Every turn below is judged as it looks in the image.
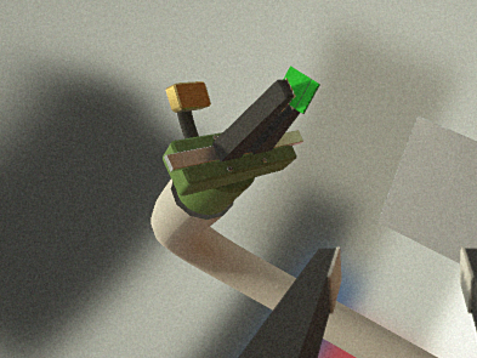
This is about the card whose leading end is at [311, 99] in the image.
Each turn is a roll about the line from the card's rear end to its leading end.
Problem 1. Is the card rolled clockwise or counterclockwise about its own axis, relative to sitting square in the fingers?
Clockwise
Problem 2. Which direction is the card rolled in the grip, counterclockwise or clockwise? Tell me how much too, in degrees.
Clockwise, 28°
